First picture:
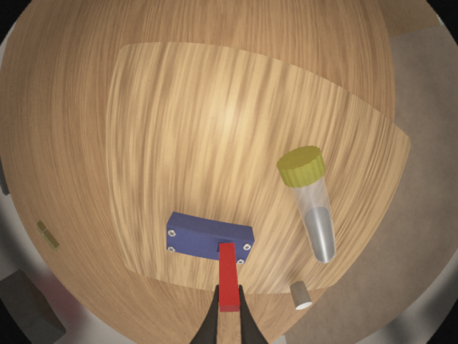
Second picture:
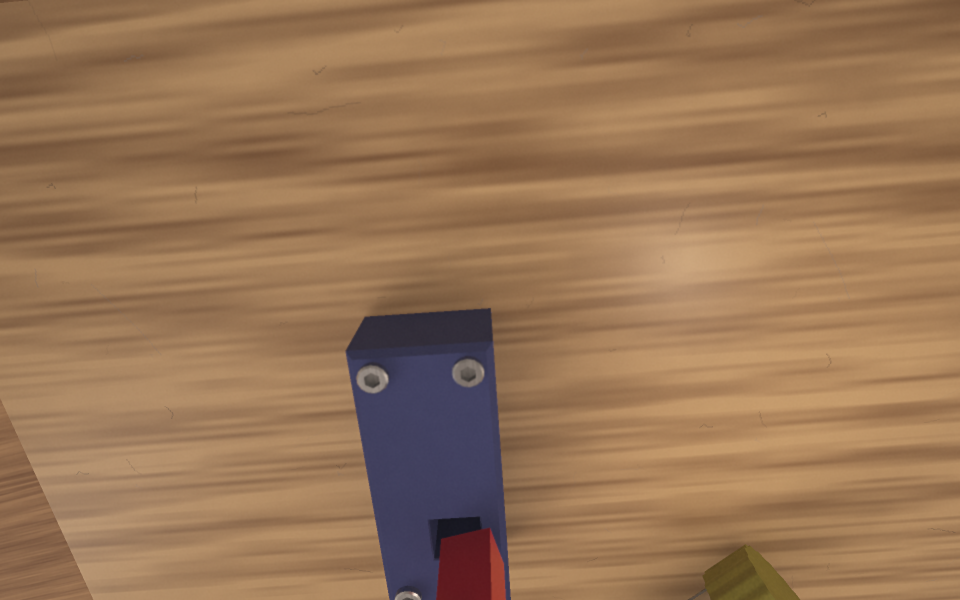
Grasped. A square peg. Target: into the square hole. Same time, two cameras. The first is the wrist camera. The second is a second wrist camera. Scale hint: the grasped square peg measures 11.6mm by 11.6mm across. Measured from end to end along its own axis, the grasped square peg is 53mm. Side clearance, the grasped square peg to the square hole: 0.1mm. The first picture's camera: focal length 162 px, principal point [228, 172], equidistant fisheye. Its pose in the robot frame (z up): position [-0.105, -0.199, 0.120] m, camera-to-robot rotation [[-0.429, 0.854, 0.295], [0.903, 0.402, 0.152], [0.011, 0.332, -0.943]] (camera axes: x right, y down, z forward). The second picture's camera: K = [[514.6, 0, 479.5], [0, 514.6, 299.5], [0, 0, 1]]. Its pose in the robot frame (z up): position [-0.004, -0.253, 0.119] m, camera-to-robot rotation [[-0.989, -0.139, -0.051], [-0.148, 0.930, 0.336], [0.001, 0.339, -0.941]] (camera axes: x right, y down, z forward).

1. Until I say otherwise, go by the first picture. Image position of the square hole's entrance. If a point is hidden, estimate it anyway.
[224, 248]

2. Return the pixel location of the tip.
[226, 248]

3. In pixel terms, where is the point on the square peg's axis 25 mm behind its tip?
[227, 272]

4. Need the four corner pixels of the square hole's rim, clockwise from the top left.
[219, 242], [233, 244], [230, 253], [216, 251]

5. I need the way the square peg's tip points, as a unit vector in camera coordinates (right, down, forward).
[-0.04, -0.34, 0.94]

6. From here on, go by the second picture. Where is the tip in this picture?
[472, 551]

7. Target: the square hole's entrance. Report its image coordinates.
[456, 538]

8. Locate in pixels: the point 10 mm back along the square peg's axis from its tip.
[472, 589]

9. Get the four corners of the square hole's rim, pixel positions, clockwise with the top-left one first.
[429, 520], [479, 517], [483, 556], [434, 559]

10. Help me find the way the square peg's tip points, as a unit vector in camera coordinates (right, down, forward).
[0.00, -0.37, 0.93]

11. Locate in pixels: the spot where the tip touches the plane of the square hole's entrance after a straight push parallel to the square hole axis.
[473, 540]

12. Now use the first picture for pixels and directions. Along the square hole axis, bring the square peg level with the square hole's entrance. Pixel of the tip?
[226, 245]

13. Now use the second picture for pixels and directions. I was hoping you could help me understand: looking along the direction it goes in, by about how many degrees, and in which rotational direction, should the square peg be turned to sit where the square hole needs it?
13° clockwise

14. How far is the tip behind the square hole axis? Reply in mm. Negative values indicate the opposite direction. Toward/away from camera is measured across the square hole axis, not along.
0.4

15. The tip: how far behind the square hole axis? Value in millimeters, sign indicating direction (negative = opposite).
0.4

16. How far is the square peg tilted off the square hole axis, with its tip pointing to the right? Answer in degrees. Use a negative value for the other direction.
0

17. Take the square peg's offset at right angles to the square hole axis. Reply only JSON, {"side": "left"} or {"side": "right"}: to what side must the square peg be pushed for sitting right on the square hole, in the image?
{"side": "left"}

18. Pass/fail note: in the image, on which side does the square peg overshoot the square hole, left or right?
Right

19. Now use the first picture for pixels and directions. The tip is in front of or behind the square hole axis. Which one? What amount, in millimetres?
3.6 mm in front

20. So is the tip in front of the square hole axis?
Yes
